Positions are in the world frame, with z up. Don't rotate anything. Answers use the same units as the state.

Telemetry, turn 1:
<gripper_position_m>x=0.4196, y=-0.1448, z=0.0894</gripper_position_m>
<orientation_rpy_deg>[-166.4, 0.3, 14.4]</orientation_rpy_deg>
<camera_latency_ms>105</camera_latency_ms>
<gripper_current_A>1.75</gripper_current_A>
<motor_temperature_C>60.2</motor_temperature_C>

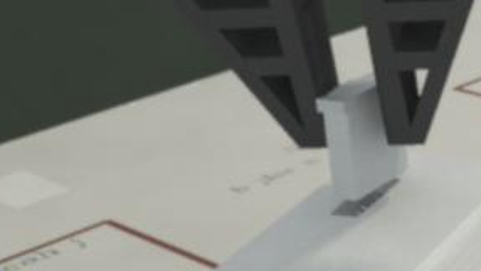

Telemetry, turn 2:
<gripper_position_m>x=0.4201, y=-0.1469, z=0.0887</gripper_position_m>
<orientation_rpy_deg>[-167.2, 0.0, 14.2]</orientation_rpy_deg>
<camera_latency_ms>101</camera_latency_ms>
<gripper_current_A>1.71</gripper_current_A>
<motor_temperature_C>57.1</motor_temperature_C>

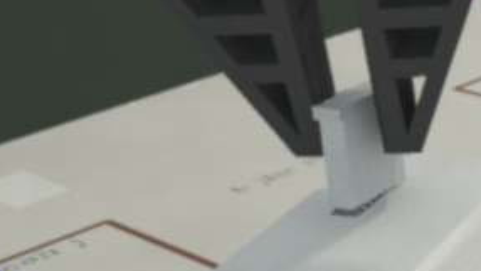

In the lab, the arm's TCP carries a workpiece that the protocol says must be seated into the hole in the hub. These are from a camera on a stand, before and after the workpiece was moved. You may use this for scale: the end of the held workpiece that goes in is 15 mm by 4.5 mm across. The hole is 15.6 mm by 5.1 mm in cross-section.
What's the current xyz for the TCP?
x=0.4201, y=-0.1469, z=0.0887

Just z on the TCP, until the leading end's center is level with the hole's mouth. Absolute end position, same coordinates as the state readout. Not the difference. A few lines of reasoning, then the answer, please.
Now at x=0.4201, y=-0.1469, z=0.0887
Move by x=0.0000, y=0.0000, z=-0.0011
x: 0.4201 + 0.0000 = 0.4201
y: -0.1469 + 0.0000 = -0.1469
z: 0.0887 - 0.0011 = 0.0876
=> x=0.4201, y=-0.1469, z=0.0876

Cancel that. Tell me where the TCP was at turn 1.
x=0.4196, y=-0.1448, z=0.0894
